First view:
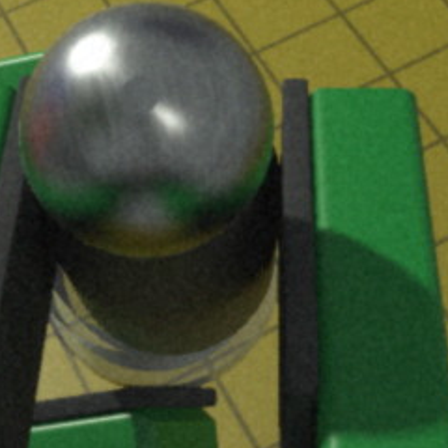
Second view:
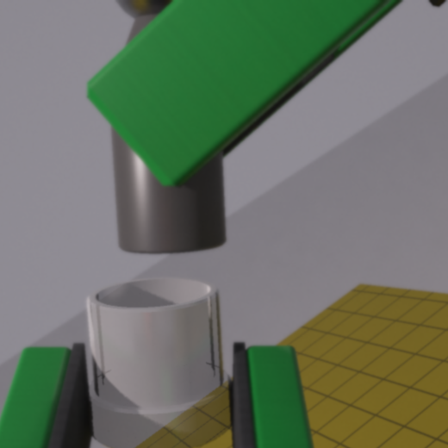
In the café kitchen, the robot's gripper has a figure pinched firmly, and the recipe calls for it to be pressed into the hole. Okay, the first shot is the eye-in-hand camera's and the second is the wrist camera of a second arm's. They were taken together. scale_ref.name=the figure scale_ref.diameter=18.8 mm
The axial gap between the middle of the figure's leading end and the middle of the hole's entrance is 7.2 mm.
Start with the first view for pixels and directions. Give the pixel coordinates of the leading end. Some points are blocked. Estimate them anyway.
x=173, y=251
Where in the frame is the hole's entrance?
x=141, y=231
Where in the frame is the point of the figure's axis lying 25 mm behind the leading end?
x=161, y=194
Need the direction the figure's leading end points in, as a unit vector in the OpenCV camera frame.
[-0.04, 0.36, 0.93]
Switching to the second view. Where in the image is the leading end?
x=172, y=245
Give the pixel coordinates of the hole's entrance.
x=153, y=292
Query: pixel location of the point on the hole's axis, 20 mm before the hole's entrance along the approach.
x=145, y=175
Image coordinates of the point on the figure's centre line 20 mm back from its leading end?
x=166, y=129
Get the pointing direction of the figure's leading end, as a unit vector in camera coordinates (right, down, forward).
[0.05, 0.99, 0.16]
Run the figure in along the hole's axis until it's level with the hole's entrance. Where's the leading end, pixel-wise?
x=175, y=286
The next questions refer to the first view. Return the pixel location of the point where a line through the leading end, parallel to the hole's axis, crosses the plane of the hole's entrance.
x=180, y=265
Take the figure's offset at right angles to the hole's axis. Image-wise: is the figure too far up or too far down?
Too far down
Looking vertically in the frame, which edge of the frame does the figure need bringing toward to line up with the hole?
The top edge
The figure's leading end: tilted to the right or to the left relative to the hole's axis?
Left
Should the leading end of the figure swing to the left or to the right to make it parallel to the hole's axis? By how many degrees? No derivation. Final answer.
3 degrees right
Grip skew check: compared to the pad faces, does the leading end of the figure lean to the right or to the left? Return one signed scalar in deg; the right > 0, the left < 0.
0
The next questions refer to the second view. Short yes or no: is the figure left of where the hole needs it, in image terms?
No
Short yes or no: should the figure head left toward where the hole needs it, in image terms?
Yes
